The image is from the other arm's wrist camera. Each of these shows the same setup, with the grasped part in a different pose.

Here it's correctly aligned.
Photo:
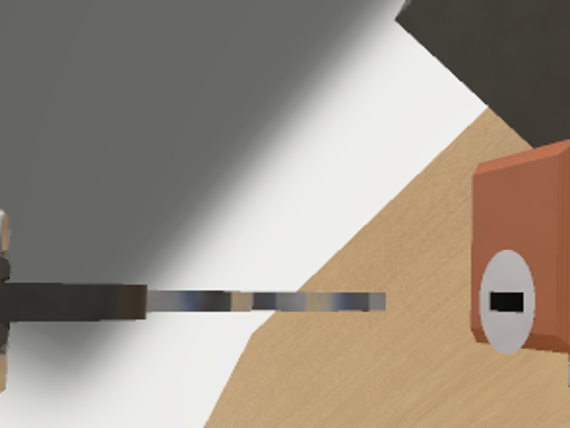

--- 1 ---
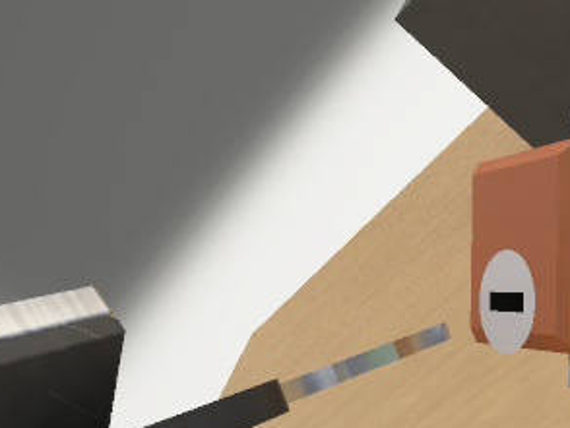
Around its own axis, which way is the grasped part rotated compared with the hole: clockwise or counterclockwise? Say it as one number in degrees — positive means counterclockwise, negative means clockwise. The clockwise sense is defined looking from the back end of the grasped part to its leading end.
14
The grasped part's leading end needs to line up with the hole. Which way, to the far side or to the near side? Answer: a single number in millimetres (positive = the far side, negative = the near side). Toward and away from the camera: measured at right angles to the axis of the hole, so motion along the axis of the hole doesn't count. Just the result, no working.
1.8
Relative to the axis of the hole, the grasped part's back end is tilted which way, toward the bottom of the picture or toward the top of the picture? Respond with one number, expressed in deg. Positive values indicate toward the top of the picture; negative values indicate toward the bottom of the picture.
-15
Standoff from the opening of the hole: 10.2 mm

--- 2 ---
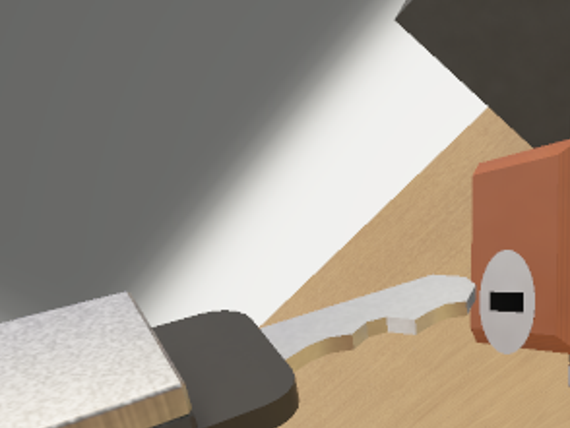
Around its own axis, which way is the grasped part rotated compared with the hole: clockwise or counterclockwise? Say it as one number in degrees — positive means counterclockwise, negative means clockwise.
-26
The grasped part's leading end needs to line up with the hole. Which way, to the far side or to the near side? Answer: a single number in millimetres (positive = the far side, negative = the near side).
2.2
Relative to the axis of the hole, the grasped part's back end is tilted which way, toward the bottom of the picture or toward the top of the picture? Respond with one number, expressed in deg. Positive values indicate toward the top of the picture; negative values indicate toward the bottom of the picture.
-18
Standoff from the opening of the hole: 6.6 mm

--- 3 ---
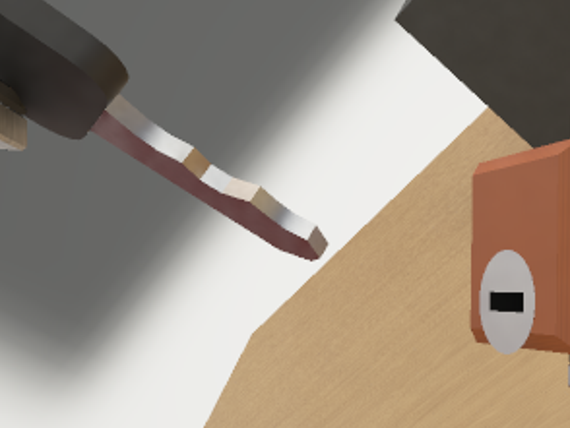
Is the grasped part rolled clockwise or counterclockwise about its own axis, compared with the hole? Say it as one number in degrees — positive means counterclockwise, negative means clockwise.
8
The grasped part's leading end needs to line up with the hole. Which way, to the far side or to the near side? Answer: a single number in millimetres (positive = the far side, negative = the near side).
-2.5
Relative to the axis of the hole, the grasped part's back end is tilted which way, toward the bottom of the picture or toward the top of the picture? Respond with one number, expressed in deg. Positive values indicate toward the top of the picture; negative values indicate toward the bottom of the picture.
32
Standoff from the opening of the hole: 23.5 mm

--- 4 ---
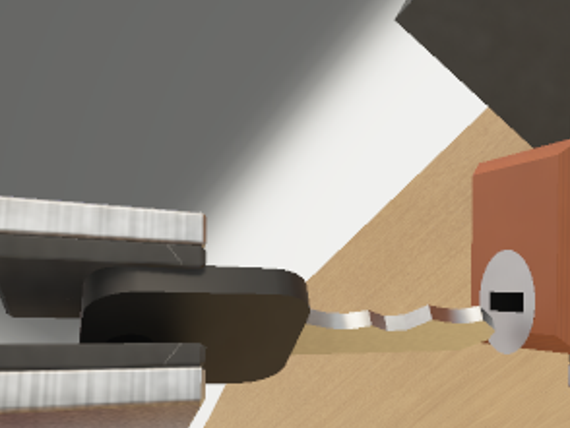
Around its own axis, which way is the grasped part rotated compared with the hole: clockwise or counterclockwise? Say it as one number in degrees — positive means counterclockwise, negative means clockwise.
33
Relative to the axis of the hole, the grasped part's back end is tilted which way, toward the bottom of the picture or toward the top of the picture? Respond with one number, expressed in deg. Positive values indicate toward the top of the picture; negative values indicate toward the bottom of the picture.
1
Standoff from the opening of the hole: 2.4 mm

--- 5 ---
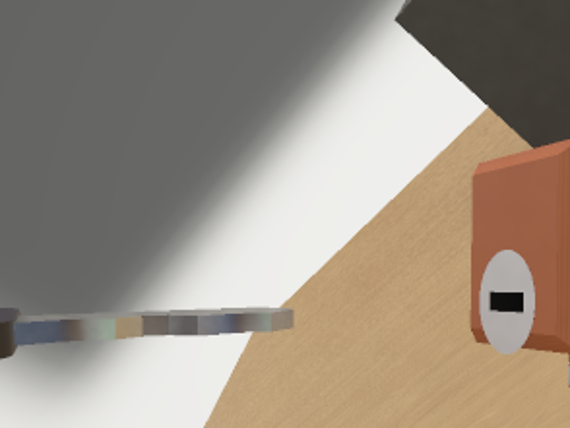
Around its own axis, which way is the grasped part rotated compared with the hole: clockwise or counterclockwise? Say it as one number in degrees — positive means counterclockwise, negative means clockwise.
-3
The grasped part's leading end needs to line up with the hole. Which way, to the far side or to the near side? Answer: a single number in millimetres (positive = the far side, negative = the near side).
-3.7
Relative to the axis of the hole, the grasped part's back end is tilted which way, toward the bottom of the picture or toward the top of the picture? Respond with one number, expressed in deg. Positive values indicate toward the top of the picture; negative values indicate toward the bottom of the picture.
-2
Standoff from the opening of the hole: 26.2 mm

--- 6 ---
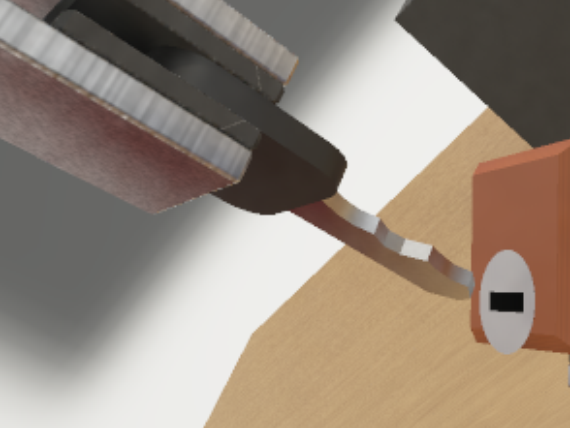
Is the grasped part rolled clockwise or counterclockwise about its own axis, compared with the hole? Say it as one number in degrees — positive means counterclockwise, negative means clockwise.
8
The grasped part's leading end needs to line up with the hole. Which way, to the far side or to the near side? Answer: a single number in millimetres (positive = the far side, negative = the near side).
-1.7
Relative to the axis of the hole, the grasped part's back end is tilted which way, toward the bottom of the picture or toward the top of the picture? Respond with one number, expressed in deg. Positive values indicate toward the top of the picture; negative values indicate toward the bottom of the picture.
25
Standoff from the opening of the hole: 5.0 mm

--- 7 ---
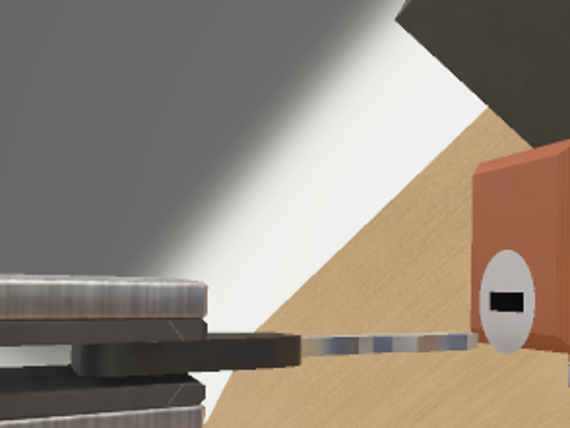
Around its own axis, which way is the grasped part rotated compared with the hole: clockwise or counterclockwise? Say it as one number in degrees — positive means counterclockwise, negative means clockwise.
1
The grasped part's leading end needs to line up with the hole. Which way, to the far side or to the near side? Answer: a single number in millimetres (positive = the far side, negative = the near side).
-4.1
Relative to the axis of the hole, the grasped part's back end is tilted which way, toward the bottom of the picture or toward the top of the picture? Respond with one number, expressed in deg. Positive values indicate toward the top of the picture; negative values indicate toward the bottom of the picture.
0
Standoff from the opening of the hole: 2.7 mm
